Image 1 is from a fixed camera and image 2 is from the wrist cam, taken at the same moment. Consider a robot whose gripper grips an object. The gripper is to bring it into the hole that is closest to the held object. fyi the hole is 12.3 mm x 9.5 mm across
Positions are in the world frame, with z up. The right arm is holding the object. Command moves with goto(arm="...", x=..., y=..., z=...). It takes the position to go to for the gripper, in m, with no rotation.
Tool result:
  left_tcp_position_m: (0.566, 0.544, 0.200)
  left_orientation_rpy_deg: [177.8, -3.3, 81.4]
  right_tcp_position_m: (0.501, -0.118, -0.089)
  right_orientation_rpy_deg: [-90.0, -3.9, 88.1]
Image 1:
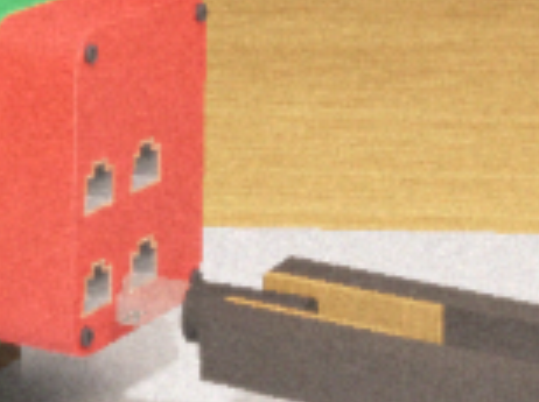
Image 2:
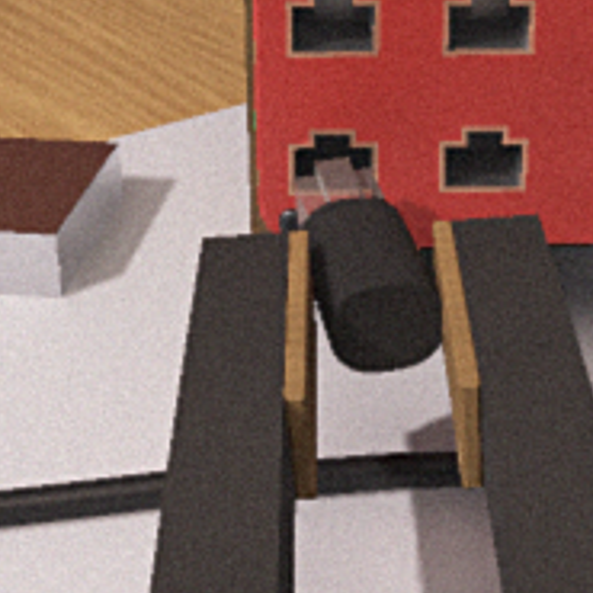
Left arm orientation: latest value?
[177.8, -3.3, 81.4]

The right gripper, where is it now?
(0.501, -0.118, -0.089)

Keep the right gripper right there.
goto(arm="right", x=0.501, y=-0.118, z=-0.089)
